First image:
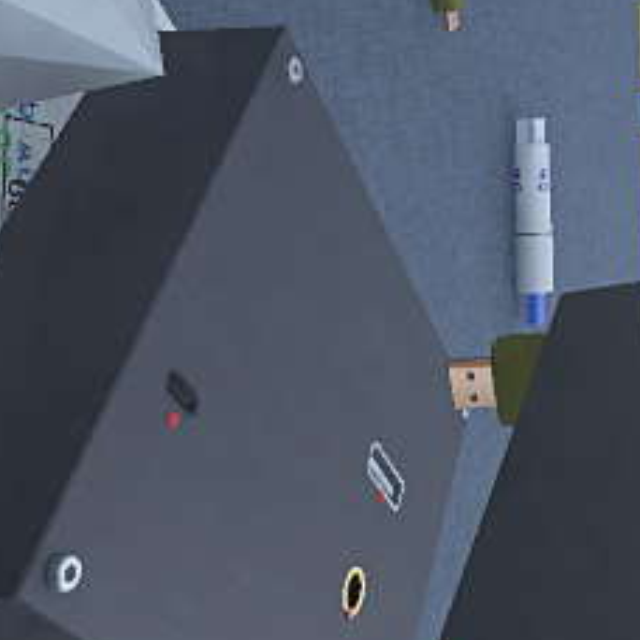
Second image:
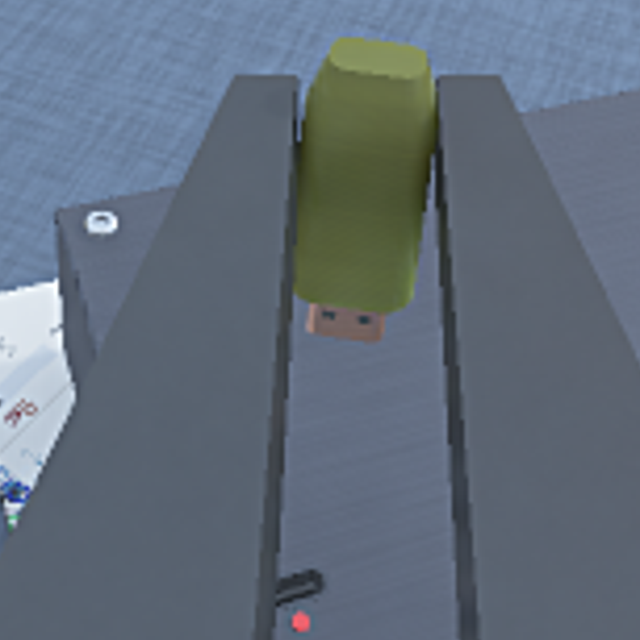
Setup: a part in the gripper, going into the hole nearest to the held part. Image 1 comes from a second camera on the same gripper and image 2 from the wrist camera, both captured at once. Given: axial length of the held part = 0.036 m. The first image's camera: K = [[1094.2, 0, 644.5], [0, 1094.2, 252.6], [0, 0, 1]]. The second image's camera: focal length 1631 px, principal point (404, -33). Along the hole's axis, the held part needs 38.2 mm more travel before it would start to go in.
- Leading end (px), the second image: (344, 332)
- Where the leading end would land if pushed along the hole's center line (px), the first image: (216, 380)

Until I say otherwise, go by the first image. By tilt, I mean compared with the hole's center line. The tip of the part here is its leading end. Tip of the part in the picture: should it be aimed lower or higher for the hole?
higher

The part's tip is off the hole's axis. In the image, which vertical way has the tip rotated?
Down
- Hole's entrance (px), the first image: (182, 393)

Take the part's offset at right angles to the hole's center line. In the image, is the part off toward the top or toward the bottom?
Top
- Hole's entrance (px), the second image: (288, 589)
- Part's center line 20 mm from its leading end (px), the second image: (362, 186)

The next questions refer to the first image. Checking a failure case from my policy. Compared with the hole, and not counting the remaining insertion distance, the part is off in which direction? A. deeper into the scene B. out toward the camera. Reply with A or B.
A

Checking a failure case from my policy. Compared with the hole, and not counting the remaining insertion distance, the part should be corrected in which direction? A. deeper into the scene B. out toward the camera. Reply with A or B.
B
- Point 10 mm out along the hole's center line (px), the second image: (292, 543)
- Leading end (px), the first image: (451, 384)

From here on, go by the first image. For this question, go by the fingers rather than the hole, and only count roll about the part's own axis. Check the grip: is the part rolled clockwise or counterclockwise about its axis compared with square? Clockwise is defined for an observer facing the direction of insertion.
Clockwise
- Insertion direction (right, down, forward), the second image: [-0.10, 0.77, 0.63]

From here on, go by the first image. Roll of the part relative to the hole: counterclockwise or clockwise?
Clockwise

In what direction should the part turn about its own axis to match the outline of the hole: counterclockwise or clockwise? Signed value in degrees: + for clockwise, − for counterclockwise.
-27
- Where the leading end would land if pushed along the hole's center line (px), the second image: (322, 529)

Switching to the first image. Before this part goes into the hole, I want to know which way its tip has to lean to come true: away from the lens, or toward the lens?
Away from the lens

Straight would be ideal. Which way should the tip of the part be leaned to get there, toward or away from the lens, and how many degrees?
Away from the lens, 7°
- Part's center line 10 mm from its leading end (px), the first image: (518, 380)

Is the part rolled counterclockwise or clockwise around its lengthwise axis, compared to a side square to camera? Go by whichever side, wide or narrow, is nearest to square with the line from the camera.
Counterclockwise
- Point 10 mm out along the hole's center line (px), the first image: (245, 394)
